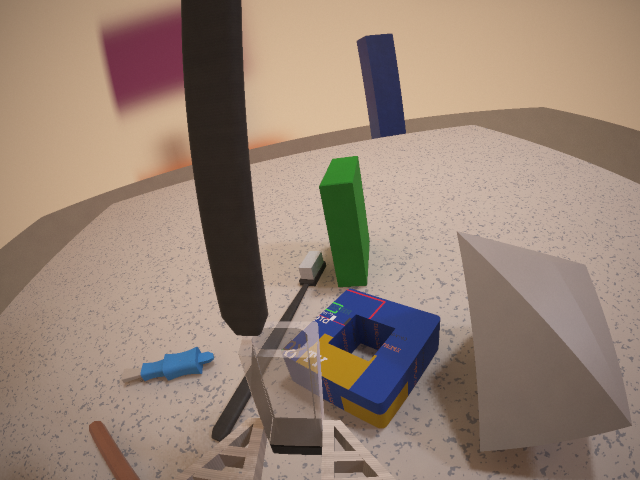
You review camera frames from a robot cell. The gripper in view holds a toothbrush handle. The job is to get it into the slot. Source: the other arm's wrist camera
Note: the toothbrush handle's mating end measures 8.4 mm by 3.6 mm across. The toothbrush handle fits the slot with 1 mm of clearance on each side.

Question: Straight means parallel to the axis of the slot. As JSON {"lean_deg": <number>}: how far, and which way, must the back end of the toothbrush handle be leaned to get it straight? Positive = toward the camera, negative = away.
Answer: {"lean_deg": 3.3}

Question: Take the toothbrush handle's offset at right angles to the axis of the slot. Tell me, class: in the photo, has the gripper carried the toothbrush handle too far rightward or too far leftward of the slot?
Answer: It has carried it too far leftward.

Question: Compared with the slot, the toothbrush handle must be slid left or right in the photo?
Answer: Right
